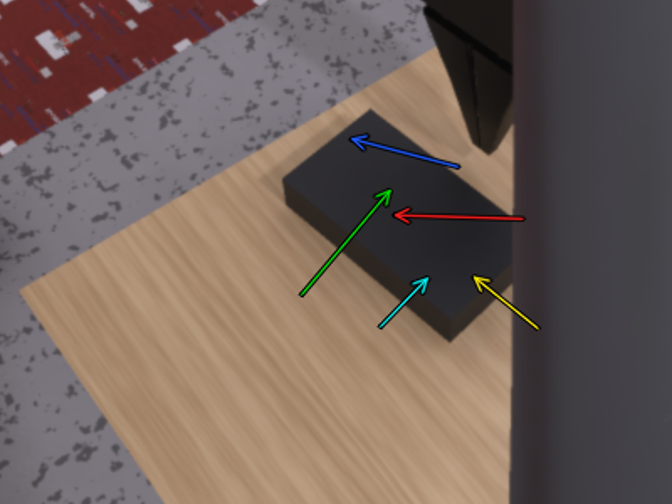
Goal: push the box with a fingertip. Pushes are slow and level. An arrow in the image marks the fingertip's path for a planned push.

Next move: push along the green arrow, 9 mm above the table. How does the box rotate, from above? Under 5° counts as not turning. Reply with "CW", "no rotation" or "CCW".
CW
